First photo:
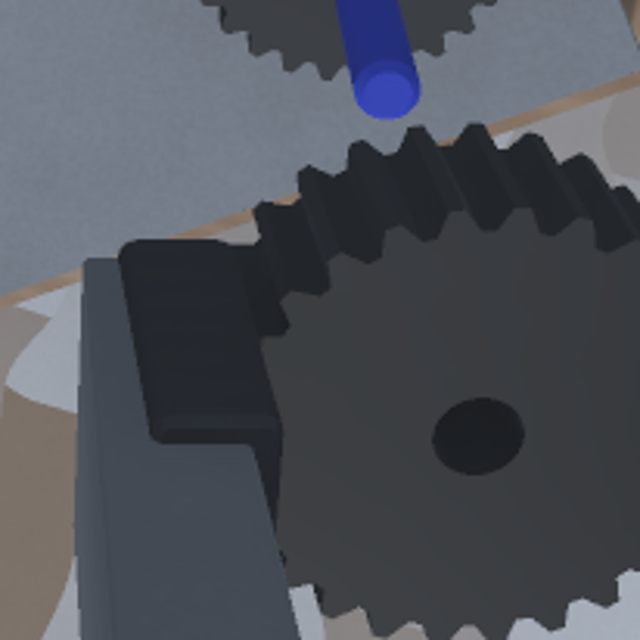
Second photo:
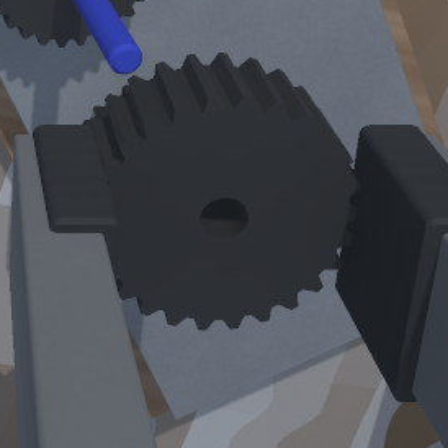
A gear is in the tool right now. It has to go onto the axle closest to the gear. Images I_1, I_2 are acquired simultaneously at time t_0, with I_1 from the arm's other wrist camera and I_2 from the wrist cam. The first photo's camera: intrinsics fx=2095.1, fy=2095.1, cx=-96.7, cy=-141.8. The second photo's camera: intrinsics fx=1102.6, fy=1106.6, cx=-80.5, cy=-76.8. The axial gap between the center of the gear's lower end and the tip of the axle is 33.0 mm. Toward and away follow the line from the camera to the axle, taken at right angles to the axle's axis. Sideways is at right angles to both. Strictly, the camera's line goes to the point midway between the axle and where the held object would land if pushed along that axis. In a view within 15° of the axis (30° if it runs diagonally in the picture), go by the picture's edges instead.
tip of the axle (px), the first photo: (388, 94)
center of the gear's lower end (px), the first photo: (436, 338)
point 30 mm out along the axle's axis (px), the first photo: (434, 285)
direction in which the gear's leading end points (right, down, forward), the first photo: [0.00, -0.35, 0.94]
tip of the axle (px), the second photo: (127, 61)
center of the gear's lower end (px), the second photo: (201, 167)
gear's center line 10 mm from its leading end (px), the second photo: (221, 213)
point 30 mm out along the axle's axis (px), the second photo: (192, 169)
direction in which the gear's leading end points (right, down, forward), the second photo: [0.00, -0.35, 0.94]
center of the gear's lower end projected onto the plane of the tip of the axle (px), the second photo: (128, 48)
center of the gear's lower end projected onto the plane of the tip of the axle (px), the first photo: (386, 118)

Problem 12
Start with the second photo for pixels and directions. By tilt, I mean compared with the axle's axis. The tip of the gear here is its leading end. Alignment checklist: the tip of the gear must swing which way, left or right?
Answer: left

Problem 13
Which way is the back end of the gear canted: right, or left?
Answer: It's canted left.

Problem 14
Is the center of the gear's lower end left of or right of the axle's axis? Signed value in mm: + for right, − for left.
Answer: +1.2

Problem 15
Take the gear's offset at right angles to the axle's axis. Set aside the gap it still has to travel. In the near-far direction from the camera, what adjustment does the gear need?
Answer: Move it farther from the camera.

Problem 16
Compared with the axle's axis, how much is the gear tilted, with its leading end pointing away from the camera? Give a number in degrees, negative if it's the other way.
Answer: +3.9

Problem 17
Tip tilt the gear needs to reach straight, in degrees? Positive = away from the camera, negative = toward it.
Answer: -3.9°

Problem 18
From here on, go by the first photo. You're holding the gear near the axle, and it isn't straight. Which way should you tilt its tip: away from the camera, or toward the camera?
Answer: away
